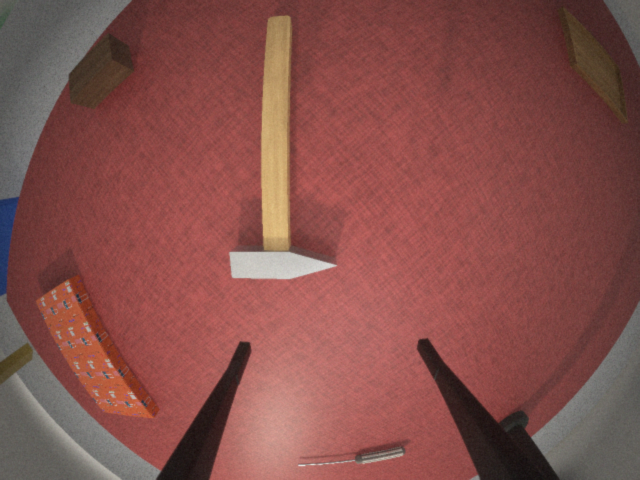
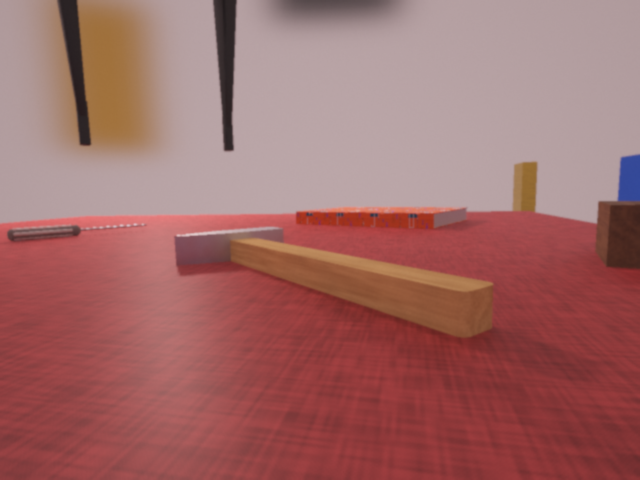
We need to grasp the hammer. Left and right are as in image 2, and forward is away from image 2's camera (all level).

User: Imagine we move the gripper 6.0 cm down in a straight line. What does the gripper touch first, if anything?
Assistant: Nothing
